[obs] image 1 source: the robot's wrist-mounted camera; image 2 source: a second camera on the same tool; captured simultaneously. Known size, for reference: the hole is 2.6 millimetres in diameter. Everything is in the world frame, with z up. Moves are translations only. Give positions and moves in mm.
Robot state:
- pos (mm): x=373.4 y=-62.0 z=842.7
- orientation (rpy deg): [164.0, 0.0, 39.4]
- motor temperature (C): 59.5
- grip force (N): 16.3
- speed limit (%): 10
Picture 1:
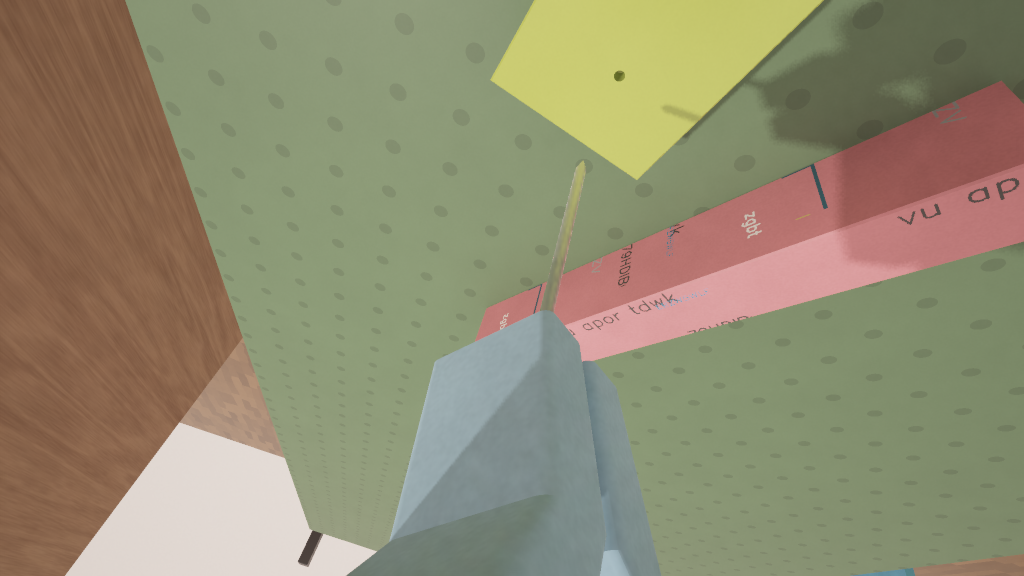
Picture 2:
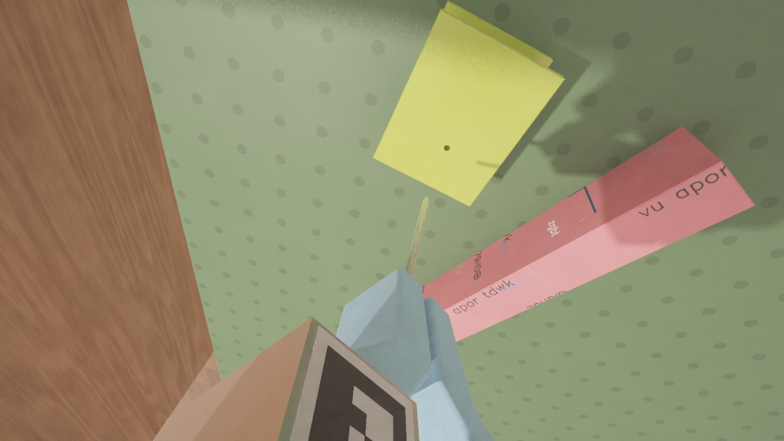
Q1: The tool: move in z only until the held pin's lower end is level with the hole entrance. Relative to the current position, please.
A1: x=0.0 y=0.0 z=-32.3
